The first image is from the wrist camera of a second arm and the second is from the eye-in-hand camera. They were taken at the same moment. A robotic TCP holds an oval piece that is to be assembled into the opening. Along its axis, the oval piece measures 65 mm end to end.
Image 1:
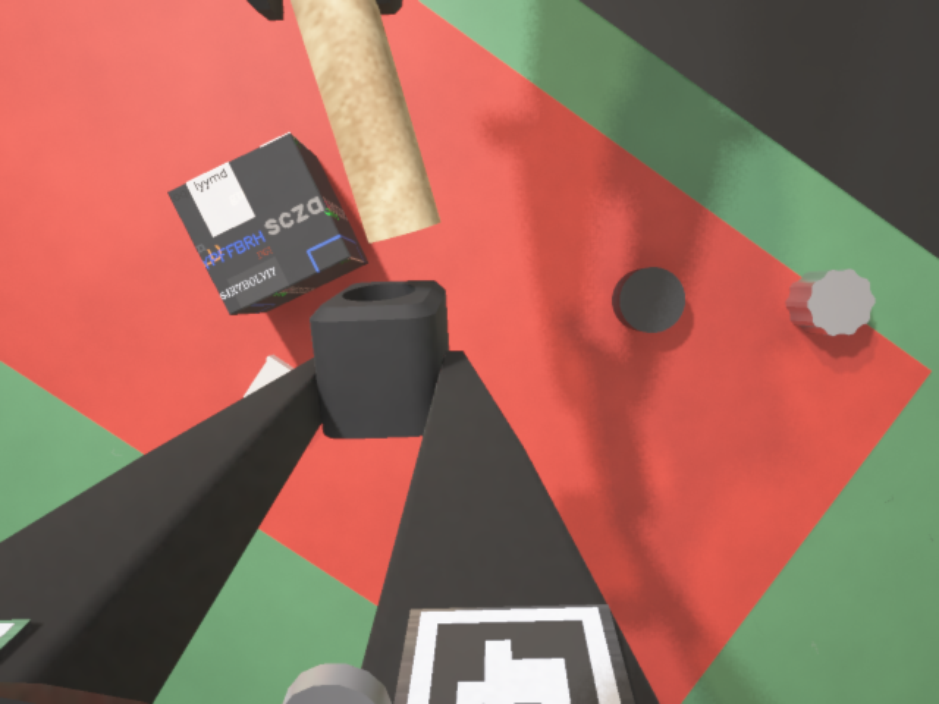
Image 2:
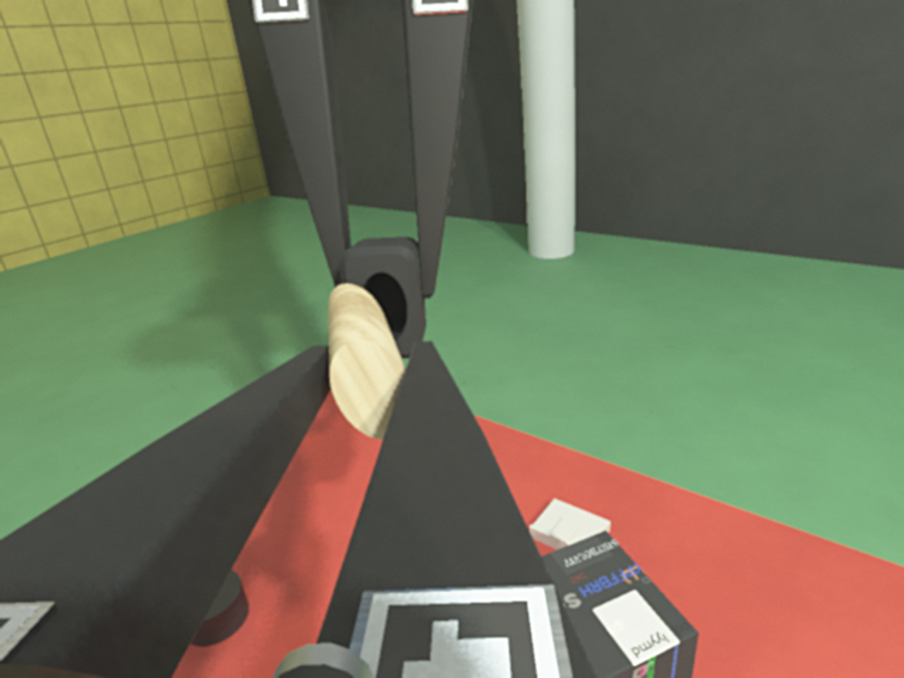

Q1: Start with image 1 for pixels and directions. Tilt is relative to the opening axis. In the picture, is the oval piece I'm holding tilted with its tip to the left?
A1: No
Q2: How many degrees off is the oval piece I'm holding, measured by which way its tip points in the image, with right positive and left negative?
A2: 13°
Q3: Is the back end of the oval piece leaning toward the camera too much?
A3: No
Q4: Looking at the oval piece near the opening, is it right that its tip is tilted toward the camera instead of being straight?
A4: Yes
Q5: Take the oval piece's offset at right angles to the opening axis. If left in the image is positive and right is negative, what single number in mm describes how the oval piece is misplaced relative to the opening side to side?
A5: -6 mm
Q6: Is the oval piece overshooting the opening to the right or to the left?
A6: right
